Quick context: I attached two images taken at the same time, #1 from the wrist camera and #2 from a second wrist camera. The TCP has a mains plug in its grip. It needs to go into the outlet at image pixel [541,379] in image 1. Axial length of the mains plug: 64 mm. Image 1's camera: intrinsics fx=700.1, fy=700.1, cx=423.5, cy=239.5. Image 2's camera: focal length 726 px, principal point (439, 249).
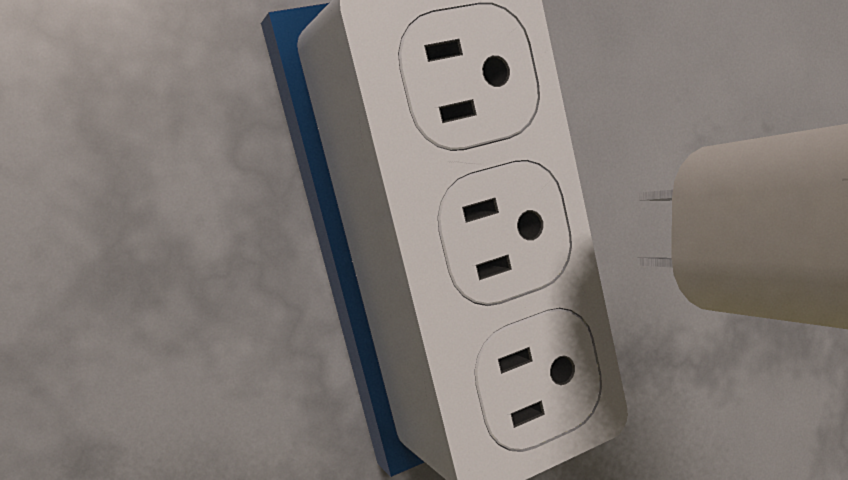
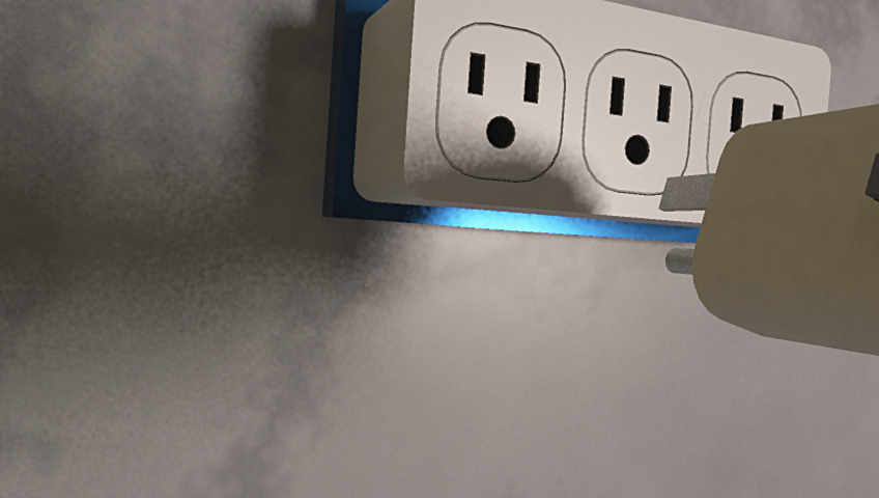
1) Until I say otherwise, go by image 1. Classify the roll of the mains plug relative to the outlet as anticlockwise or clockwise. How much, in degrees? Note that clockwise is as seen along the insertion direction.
16° clockwise

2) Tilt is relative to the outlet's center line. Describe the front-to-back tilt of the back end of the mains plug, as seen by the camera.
Leaning toward the camera

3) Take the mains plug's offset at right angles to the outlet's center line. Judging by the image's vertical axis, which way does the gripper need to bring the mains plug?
Down

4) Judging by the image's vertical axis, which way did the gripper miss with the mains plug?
Up

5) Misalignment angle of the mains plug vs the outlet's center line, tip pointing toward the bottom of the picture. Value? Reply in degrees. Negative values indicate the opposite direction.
1

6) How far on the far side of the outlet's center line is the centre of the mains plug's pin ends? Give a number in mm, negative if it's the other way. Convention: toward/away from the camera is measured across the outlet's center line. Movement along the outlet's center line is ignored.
8.1
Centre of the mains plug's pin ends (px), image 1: (670, 229)
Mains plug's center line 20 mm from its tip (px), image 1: (749, 228)
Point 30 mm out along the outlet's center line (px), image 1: (629, 414)
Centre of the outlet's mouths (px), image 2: (502, 103)
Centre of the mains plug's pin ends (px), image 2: (681, 231)
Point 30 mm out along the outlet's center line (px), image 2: (585, 79)
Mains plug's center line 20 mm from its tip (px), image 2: (767, 232)
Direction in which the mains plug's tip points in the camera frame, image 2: [-0.41, -0.03, 0.91]
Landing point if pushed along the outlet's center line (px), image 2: (611, 228)
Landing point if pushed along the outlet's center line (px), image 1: (599, 227)
